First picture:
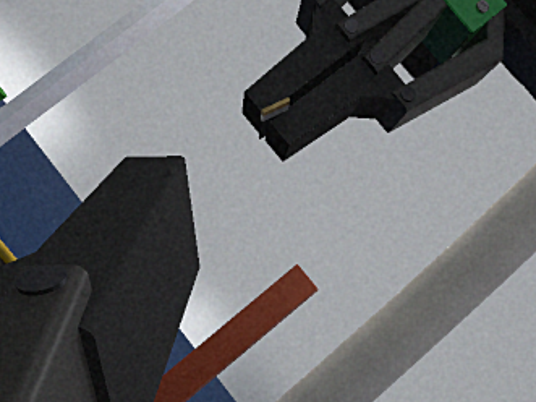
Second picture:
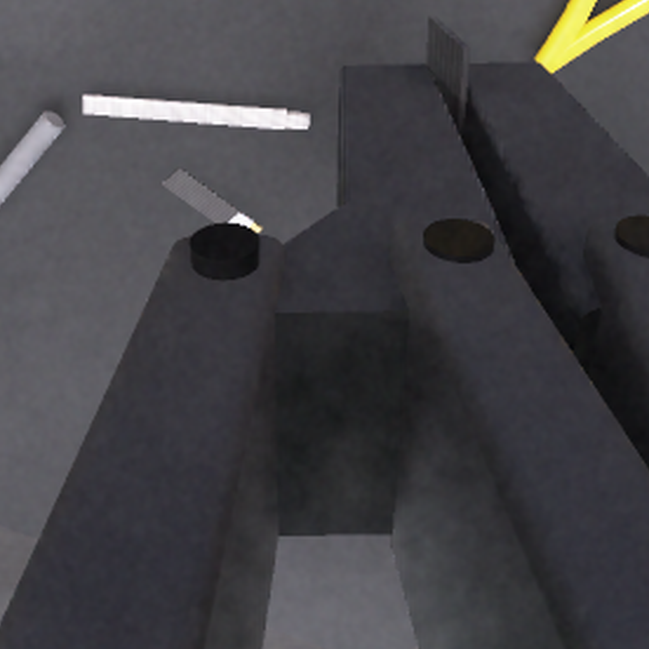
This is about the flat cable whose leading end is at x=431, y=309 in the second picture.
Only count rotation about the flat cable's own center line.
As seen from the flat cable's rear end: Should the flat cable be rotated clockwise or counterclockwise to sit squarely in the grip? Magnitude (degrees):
13° clockwise
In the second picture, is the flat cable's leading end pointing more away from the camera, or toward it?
Away
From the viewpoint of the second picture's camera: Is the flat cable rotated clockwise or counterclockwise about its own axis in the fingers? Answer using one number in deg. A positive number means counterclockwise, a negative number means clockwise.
13
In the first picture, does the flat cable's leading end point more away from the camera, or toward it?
Toward
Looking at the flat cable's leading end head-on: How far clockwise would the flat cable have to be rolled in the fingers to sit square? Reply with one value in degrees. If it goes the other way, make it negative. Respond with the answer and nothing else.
-13
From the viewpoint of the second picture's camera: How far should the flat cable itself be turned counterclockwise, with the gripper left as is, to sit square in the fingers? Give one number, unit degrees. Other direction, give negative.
-13
